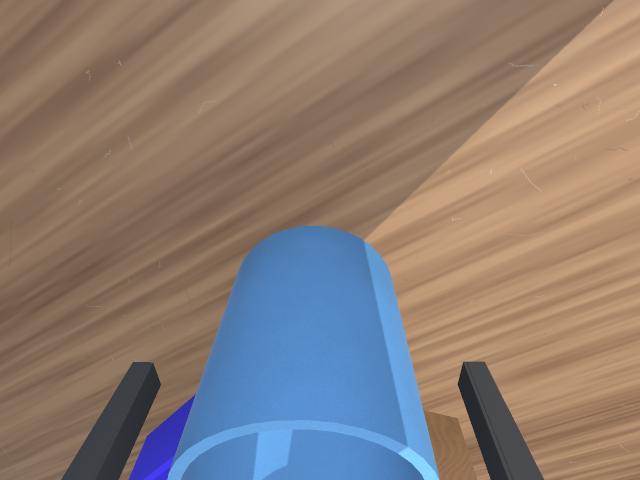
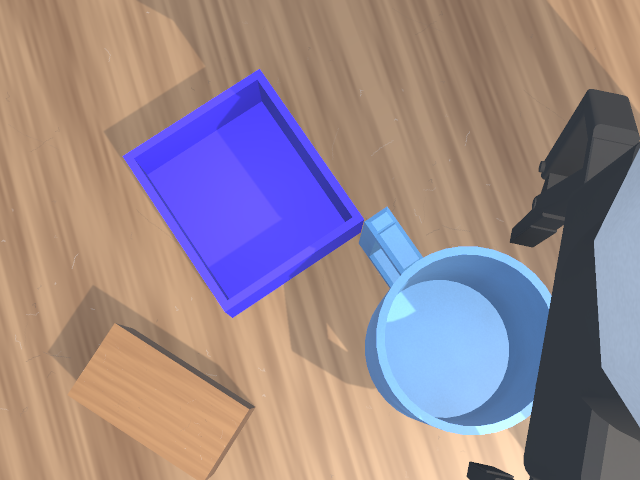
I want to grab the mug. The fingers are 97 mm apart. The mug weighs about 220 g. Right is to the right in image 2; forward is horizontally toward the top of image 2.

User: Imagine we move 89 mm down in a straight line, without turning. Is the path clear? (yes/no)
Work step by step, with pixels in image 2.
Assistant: Path of the gripper's tip: (501, 352) to (467, 358)
Height above the table: 63 mm to -26 mm
After 64 mm, a finger hits the table at (468, 456).
Answer: no
